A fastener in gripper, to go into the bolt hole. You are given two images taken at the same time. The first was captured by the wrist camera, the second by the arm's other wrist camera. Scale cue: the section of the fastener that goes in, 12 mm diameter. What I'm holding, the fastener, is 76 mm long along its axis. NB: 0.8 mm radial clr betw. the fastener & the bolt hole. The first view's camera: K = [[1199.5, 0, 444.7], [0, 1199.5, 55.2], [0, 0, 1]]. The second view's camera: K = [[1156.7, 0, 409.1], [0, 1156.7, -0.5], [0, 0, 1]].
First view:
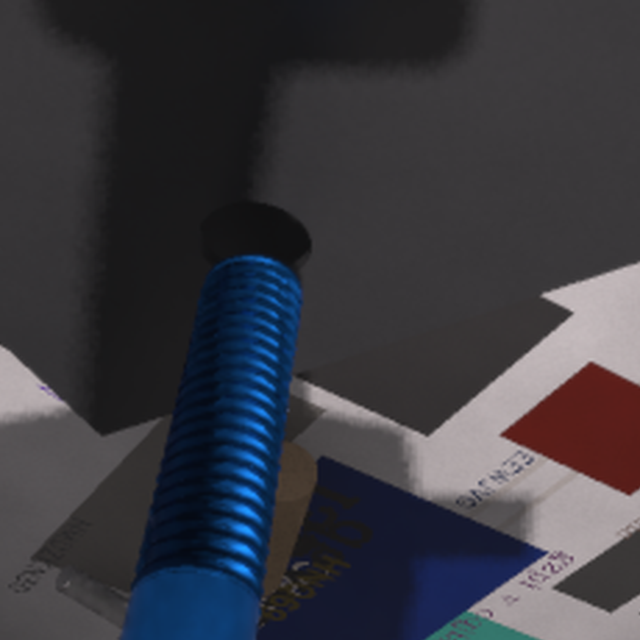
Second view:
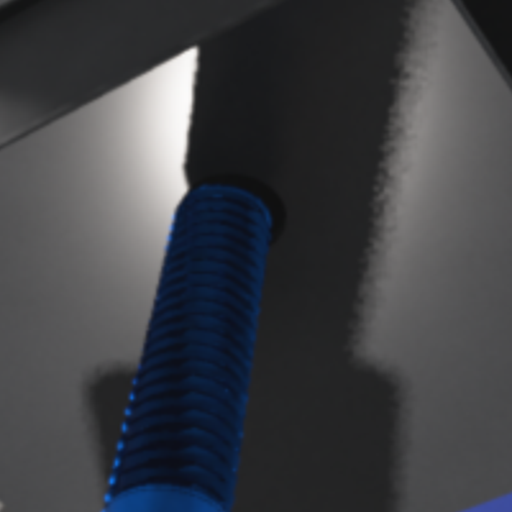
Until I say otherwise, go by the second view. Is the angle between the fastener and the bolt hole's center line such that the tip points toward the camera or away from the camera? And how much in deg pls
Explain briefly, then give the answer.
Tip at (223, 217)
30 mm back along its center line: (183, 432)
If it were straight, that would be at (184, 421)
The difference has a component of 10.7 px away from the camera
At about 6.73 px/mm, that's 10.7 / 6.73 = 1.6 mm
Its back end leans asin(1.6 / 30) = 3° that way, so its tip points toward the camera
Final answer: 3° toward

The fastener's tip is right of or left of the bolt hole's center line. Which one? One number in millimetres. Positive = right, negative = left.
-1.1

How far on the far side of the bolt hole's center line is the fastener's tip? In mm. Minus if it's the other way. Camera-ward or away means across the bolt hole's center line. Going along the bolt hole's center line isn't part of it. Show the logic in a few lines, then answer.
The second view: tip at (223, 217), bolt hole at (232, 215)
The first view: tip at (253, 288), bolt hole at (254, 243)
Let g be the gap along the axis, d the offset away from the second view's camera, and s the offset to the right in the second view
s ≈ -1.1 mm
In the second view it looks 0.4 mm out along the axis: 0.67 g + 0.74 d = 0.4
In the first view it looks 5.2 mm out along the axis: 0.72 g - 0.69 d - 0.04 s = 5.2
Solving: g = 4.1 mm, d = -3.2 mm
Final answer: -3.2

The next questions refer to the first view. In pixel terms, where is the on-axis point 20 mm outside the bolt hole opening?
(228, 380)

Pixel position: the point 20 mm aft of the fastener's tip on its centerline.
(228, 427)

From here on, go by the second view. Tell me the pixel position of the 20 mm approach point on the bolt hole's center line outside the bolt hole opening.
(210, 336)

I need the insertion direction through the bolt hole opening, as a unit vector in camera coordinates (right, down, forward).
[-0.01, -0.51, 0.86]

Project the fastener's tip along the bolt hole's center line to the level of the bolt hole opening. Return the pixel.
(227, 195)

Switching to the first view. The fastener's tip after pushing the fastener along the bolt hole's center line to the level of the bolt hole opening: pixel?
(258, 262)
